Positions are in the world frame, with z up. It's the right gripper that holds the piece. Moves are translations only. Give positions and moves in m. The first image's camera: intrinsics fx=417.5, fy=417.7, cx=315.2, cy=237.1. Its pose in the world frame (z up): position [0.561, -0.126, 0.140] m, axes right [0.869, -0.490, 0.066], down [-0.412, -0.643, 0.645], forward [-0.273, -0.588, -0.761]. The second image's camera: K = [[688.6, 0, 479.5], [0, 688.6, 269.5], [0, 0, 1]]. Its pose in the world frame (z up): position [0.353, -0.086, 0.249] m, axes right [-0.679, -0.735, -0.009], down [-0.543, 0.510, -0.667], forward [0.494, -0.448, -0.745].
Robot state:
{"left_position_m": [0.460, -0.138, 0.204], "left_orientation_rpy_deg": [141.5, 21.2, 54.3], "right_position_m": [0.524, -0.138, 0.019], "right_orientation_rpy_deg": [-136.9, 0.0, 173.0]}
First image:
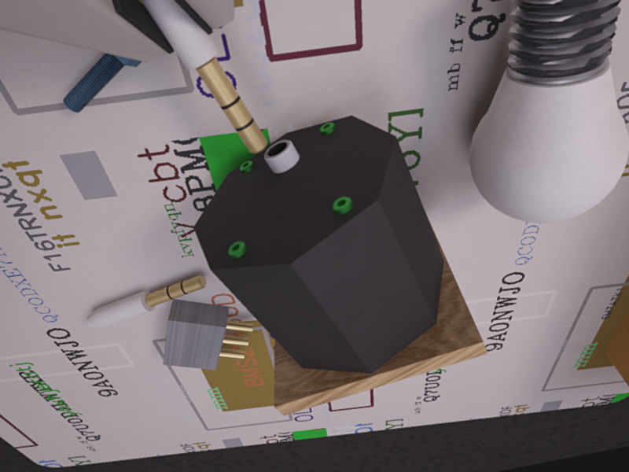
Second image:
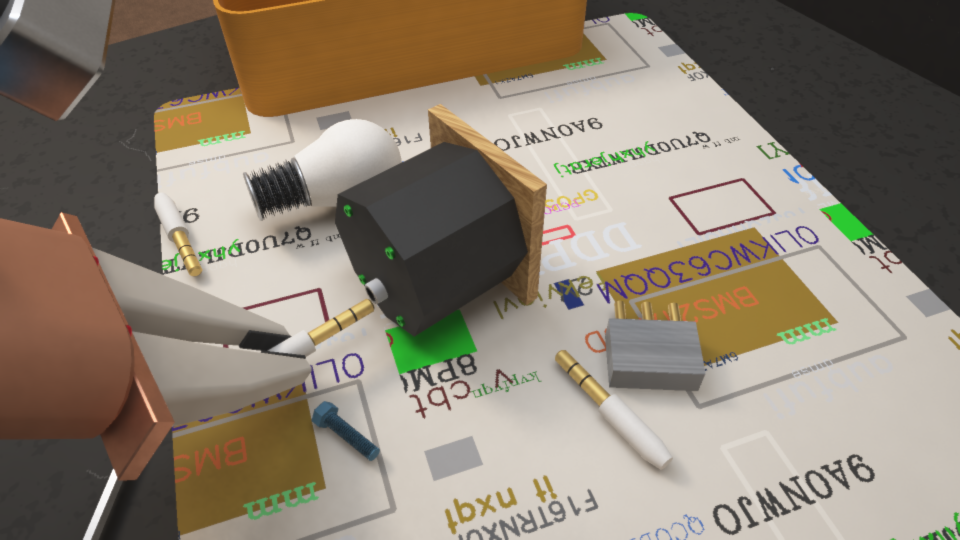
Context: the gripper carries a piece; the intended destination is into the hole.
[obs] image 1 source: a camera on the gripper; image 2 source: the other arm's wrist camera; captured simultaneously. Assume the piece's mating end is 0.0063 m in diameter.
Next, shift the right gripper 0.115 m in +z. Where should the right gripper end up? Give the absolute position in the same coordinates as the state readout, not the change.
[0.524, -0.138, 0.134]

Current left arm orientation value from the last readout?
[141.5, 21.2, 54.3]
